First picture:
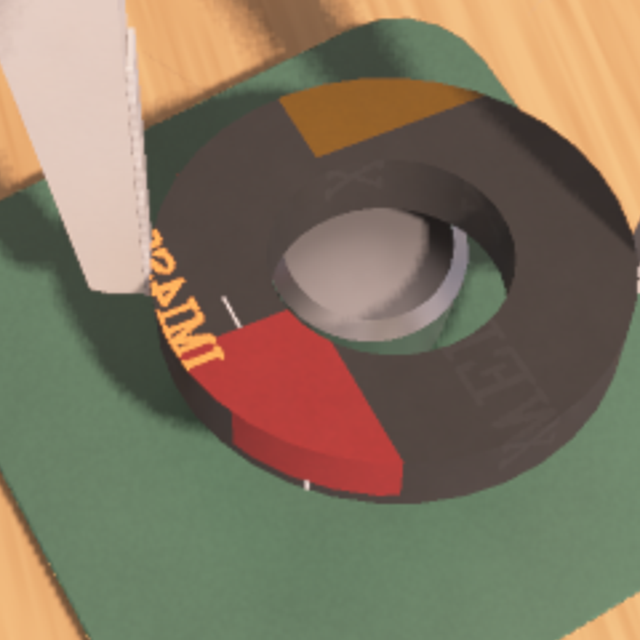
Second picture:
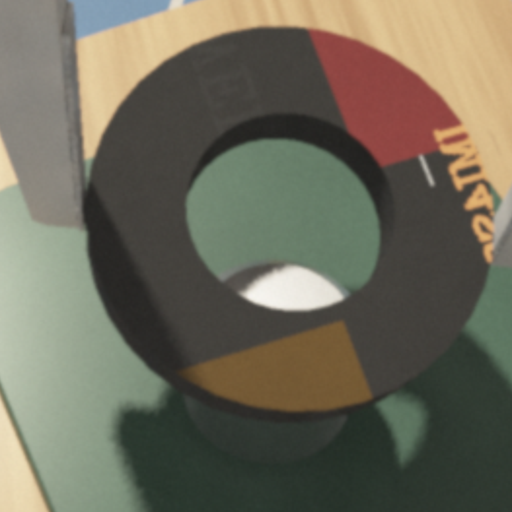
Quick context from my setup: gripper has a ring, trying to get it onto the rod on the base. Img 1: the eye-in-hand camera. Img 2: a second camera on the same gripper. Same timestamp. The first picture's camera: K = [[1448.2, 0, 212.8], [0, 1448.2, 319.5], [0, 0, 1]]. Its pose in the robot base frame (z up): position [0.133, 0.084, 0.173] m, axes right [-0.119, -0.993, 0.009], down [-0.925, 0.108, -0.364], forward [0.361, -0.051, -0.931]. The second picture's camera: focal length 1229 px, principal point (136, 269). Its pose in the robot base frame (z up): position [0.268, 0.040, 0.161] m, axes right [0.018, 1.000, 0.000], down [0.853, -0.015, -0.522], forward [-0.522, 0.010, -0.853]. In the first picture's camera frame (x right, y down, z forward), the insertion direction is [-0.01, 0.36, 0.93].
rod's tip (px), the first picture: (367, 239)
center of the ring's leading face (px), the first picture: (386, 299)
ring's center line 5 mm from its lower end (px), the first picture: (389, 269)
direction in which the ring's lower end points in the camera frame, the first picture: [0.05, 0.58, 0.81]
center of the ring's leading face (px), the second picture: (280, 230)
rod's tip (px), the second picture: (278, 329)
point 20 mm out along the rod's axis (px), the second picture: (297, 240)
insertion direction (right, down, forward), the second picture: [0.00, 0.52, 0.85]
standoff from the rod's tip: 6.9 mm
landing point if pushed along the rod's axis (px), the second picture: (275, 260)
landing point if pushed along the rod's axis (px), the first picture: (379, 323)

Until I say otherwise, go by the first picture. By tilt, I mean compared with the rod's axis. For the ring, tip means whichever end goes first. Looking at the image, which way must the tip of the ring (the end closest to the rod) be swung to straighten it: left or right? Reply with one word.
left

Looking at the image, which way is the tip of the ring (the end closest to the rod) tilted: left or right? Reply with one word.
right

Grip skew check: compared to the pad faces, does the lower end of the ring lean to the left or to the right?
right

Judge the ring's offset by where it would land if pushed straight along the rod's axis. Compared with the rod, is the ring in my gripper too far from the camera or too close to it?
It's too close to the camera.

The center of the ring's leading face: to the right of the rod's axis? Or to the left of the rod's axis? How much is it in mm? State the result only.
3.7 mm right

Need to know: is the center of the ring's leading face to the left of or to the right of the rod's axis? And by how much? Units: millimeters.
3.7 mm right

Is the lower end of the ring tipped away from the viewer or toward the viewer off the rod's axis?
toward

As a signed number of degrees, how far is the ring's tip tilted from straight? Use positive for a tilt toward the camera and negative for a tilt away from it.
+12°

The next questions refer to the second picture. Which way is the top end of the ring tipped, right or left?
It's tipped right.

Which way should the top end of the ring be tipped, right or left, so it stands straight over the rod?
It should be tipped left.
